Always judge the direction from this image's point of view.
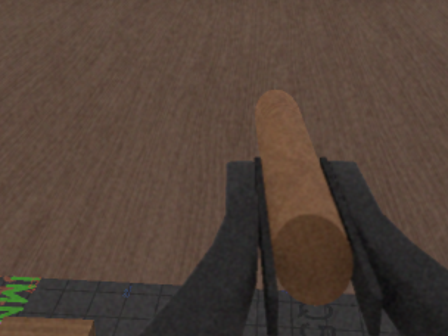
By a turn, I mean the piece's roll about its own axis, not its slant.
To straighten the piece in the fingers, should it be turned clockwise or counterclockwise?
clockwise
